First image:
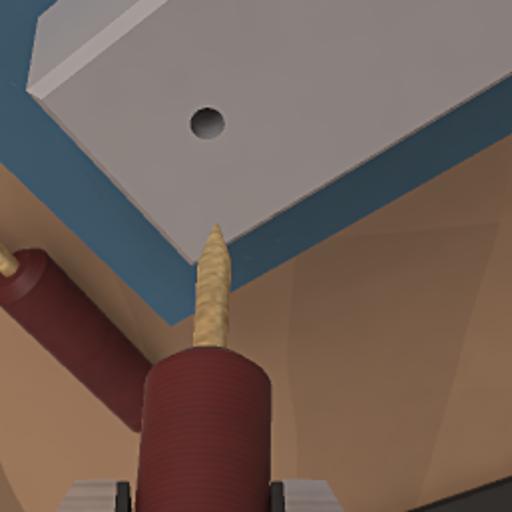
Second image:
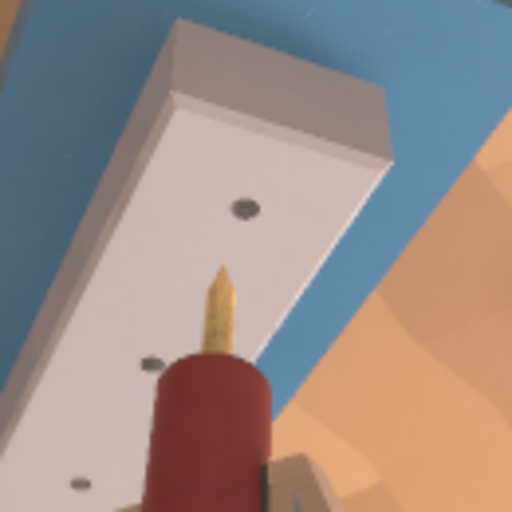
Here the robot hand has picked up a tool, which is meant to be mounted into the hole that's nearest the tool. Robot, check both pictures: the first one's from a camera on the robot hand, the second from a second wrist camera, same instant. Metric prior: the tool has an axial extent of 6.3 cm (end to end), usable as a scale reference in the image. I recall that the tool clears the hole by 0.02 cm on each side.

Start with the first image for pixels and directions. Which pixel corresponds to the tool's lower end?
(216, 224)

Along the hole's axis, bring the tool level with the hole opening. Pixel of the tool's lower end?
(215, 152)

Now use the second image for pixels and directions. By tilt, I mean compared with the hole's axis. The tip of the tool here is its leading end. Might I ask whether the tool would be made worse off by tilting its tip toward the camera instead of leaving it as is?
No

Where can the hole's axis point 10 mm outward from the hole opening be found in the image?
(244, 267)

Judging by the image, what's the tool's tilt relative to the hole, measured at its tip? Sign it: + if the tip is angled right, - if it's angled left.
1.8°

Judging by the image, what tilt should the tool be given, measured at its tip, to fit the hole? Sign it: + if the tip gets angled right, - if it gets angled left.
-1.8°

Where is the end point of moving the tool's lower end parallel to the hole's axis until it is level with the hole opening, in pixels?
(224, 195)

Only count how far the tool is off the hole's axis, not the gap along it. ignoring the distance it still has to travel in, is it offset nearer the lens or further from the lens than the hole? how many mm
nearer the lens, 2.5 mm

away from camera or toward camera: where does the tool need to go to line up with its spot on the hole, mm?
away from camera, 2.5 mm

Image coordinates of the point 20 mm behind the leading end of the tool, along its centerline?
(214, 388)

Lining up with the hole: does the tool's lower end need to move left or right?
Right

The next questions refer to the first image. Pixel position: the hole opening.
(207, 124)

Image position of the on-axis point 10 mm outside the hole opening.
(207, 181)

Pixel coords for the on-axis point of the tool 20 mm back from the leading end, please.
(208, 381)

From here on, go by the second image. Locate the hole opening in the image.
(245, 209)

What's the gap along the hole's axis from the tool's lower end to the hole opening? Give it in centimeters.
1.23 cm

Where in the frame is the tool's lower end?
(223, 267)
